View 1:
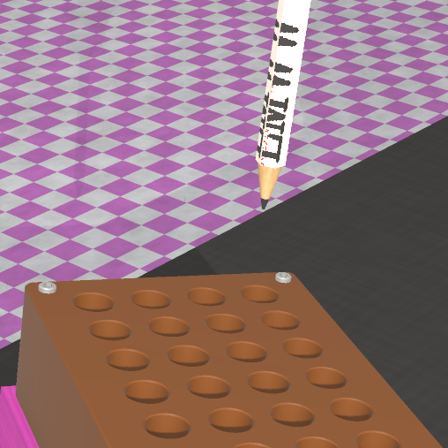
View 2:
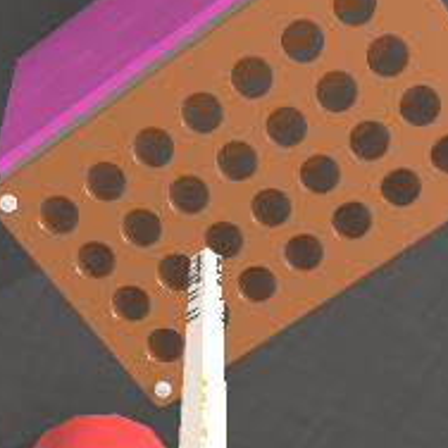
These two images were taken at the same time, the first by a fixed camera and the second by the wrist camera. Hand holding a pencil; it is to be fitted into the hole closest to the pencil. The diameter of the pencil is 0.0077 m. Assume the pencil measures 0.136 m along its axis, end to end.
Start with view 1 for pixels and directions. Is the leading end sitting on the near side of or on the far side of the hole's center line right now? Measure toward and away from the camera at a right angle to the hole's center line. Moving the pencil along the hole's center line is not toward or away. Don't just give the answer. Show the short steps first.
View 1: leading end at (263, 208), hole at (246, 351)
View 2: leading end at (206, 246), hole at (188, 195)
Let g be the gap along the axis, d the offset away from view 1's camera, and s the offset to the right in view 1
s ≈ -1.3 mm
In view 1 it looks 36.6 mm out along the axis: 0.89 g + 0.47 d = 36.6
In view 2 it looks 5.3 mm across the axis (right is positive): -0.96 d - 0.28 s = 5.3
Solving: g = 43.8 mm, d = -5.1 mm
So: Near side

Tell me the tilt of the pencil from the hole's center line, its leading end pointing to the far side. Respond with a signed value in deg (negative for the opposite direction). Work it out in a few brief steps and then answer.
Leading end at (263, 208)
50 mm back along its center line: (291, 20)
If it were straight, that would be at (291, 20)
The difference has a component of 0.0 px to the near side
At about 1.08 px/mm, that's 0.0 / 1.08 = 0.0 mm
Its rear end leans asin(0.0 / 50) = 0° that way
So: 0

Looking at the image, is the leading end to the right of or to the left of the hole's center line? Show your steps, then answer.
Leading end at (263, 208), hole at (246, 351)
Gap along the axis ≈ 44.1 mm
Pushed straight in, it lands at (240, 359)
Its miss has a component of 4.7 px left
Scale that way ≈ 3.73 px/mm
Offset = 4.7 / 3.73 = 1.3 mm
So: Left

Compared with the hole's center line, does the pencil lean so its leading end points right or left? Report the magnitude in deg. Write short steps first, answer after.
Leading end at (263, 208)
50 mm back along its center line: (291, 20)
If it were straight, that would be at (291, 20)
The difference has a component of 0.0 px left
At about 4.13 px/mm, that's 0.0 / 4.13 = 0.0 mm
Its rear end leans asin(0.0 / 50) = 0° that way
So: 0 deg

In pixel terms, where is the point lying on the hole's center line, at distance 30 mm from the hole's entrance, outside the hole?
(261, 251)

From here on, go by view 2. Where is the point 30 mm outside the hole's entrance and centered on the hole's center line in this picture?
(185, 227)

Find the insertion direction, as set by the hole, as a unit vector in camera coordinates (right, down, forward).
[-0.04, -0.33, 0.94]

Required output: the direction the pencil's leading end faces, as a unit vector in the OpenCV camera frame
[-0.04, -0.33, 0.94]

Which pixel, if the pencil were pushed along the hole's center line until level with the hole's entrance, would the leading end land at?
(207, 196)
